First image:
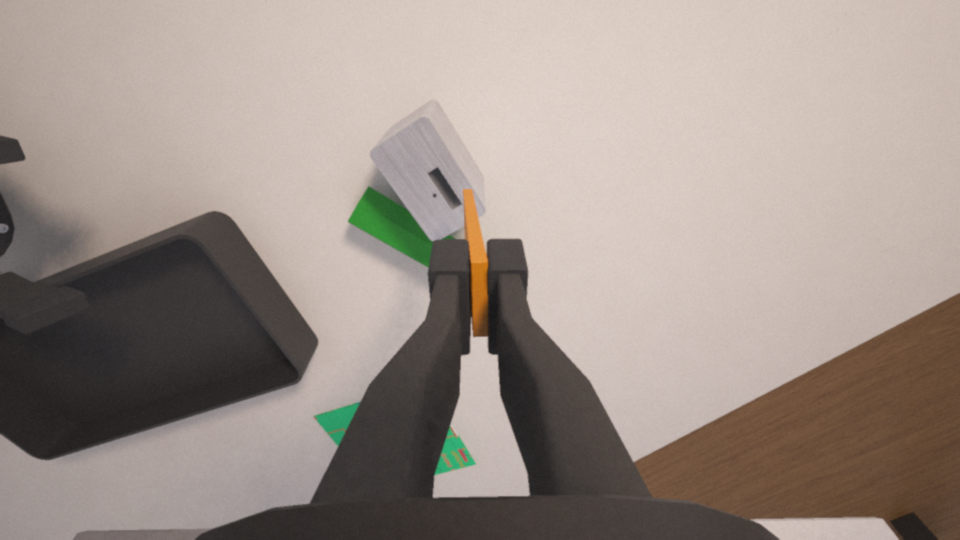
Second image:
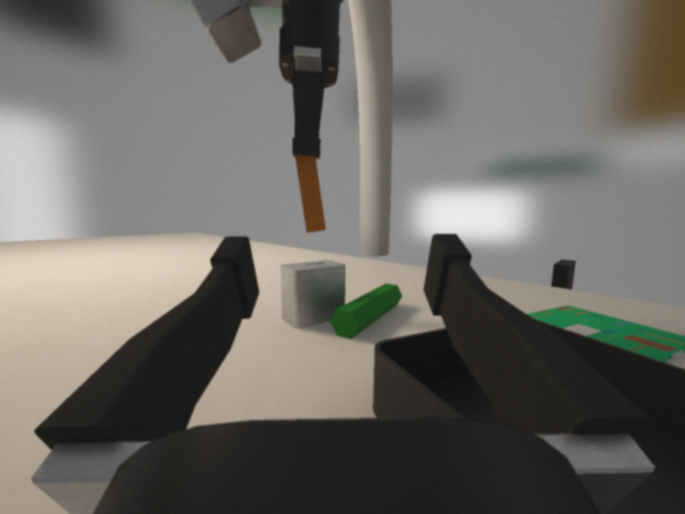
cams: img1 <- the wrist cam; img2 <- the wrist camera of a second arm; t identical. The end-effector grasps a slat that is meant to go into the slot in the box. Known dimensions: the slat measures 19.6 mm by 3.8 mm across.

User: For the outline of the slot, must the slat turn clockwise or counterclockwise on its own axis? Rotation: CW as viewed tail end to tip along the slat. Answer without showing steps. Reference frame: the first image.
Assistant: Counterclockwise

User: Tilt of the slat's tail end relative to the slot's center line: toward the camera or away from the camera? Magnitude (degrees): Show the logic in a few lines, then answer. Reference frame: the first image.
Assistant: Tip at (468, 211)
50 mm back along its center line: (473, 249)
If it were straight, that would be at (466, 269)
The difference has a component of 20.4 px toward the camera
At about 2.75 px/mm, that's 20.4 / 2.75 = 7.4 mm
Its tail end leans asin(7.4 / 50) = 9° that way, so its tip points away from the camera
Answer: Toward, 9 degrees

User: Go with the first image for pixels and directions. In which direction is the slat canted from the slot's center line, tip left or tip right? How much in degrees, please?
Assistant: Left, 2 degrees

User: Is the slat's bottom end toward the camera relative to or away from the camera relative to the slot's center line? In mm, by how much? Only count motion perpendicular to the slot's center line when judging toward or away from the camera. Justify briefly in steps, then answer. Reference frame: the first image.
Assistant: The first image: tip at (468, 211), slot at (445, 189)
The second image: tip at (316, 231), slot at (316, 263)
Let g be the gap along the axis, d the offset away from the first image's camera, and s the offset to the right in the first image
s ≈ 11.5 mm
In the first image it looks 7.4 mm out along the axis: 0.33 g + 0.94 d - 0.08 s = 7.4
In the second image it looks 31.6 mm out along the axis: 0.98 g - 0.03 d + 0.17 s = 31.6
Solving: g = 30.2 mm, d = -1.7 mm
Answer: Toward, 1.7 mm
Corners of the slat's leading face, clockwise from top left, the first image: (463, 189), (472, 188), (473, 233), (464, 234)
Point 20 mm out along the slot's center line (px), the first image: (442, 204)
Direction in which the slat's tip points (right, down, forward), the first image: [-0.06, -0.36, 0.93]
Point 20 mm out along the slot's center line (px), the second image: (316, 242)
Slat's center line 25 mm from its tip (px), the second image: (312, 206)
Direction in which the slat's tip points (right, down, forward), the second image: [0.14, 0.98, 0.12]
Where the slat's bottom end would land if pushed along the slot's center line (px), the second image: (316, 261)
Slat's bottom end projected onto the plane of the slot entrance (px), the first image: (469, 188)
